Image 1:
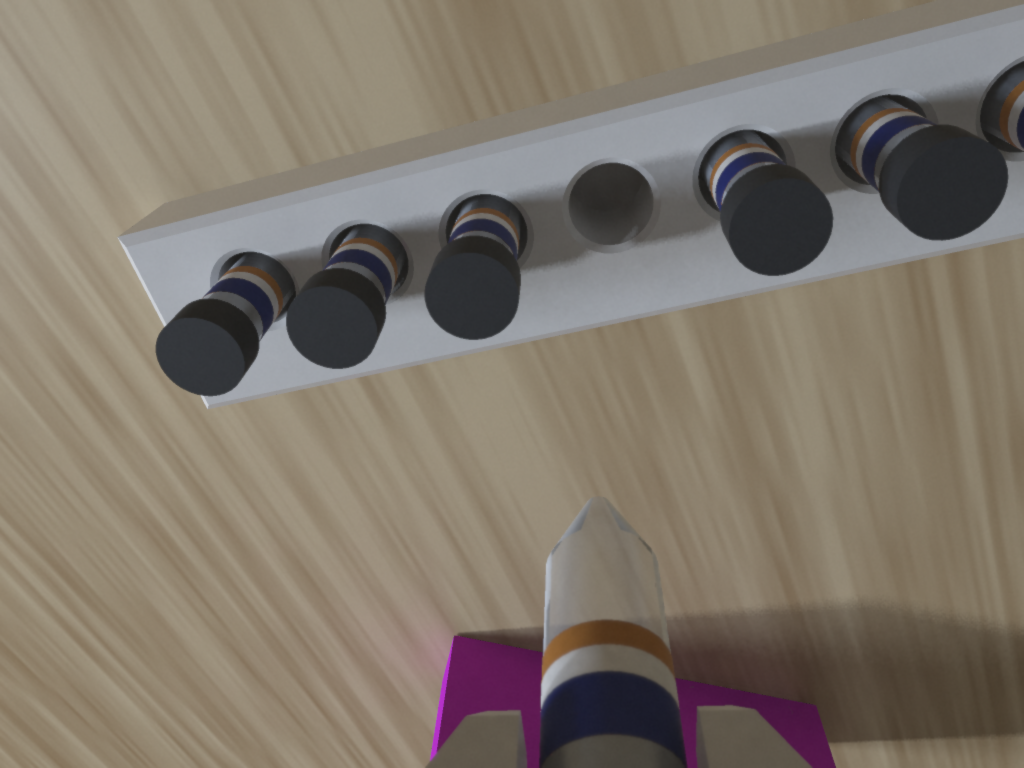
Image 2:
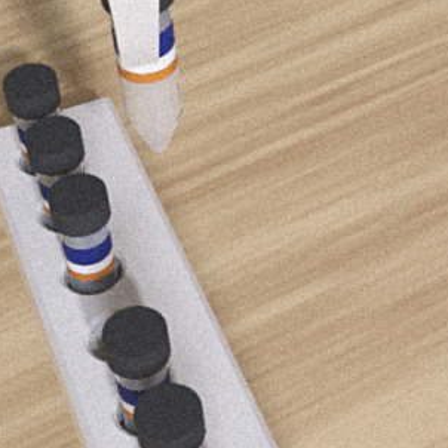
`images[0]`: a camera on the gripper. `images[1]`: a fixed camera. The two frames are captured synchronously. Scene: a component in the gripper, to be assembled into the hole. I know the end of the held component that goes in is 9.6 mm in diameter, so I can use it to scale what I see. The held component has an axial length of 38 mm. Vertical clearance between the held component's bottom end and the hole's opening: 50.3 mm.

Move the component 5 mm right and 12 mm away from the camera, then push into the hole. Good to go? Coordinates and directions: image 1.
Not yet. That move goes the wrong way. Move the component 5 mm right and 12 mm toward the camera. Then slide it straight in.
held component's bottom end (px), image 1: (598, 506)
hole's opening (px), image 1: (611, 206)
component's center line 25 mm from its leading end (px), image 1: (611, 742)
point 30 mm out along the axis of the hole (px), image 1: (625, 293)
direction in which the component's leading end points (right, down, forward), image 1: [0.06, -0.51, 0.86]
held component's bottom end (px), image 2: (159, 147)
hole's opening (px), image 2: (119, 334)
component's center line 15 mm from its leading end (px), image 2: (149, 80)
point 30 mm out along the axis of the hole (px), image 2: (98, 227)
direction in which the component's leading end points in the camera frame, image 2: [0.03, 0.76, 0.65]
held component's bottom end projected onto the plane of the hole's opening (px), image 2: (187, 337)
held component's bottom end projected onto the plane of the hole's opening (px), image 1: (585, 291)
